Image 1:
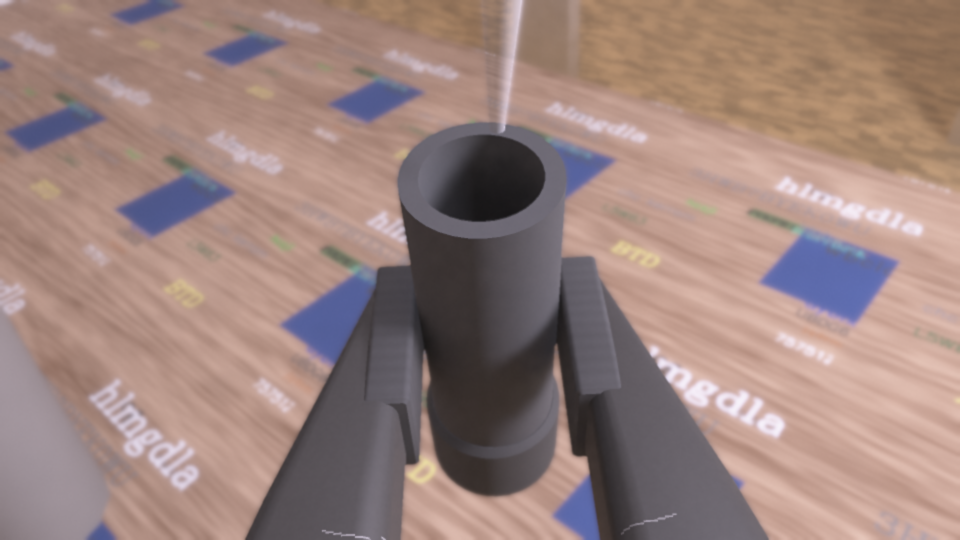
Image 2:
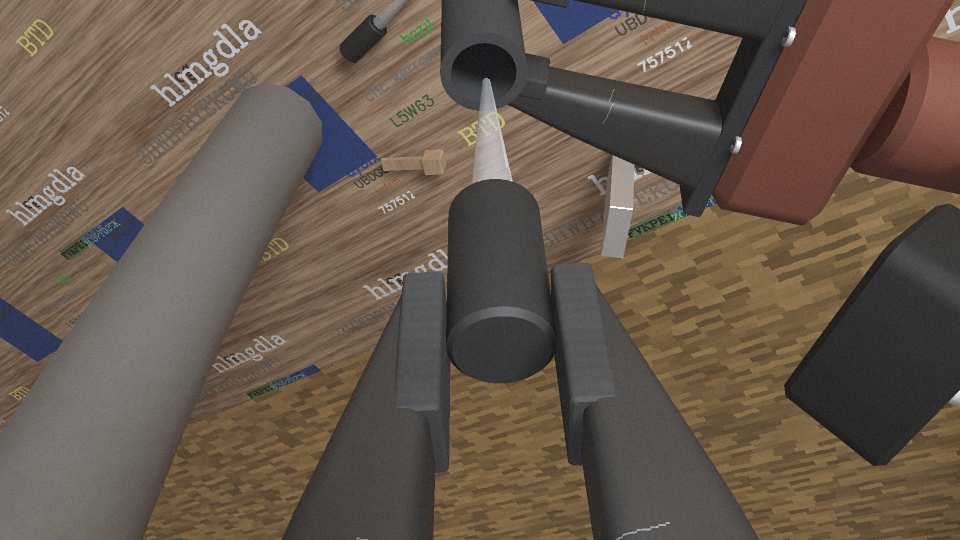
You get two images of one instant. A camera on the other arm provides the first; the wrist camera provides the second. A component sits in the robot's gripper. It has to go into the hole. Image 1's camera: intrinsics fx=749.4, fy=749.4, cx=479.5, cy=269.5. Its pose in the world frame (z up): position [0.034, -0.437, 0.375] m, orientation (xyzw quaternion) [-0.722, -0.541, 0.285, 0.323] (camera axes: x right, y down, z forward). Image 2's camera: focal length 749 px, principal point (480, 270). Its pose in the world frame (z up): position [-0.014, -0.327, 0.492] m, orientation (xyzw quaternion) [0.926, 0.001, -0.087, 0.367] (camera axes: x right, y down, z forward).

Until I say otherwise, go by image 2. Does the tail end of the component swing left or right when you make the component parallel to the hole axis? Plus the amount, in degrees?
0.2 deg right
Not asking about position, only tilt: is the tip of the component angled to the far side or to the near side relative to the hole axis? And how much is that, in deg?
3.1 deg to the far side
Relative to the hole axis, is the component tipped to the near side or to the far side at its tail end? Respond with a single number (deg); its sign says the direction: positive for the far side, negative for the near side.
-3.1
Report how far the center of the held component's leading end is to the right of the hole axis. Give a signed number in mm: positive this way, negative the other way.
0
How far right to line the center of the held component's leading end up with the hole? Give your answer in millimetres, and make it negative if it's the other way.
0
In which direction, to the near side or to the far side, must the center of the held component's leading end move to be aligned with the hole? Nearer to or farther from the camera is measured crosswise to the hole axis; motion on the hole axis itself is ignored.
Far side
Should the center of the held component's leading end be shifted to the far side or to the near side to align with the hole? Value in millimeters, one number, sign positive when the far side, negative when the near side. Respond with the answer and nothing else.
2
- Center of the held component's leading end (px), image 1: (496, 128)
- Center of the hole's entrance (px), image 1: (481, 175)
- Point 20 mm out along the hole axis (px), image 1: (474, 39)
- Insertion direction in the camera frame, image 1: [0.04, 0.64, 0.76]
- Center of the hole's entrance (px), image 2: (483, 73)
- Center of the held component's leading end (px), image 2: (486, 81)
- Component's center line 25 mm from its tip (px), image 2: (489, 135)
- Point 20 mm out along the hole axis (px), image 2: (486, 117)
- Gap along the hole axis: 8 mm
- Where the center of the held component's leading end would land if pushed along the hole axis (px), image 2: (485, 65)
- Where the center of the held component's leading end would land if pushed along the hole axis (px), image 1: (498, 174)
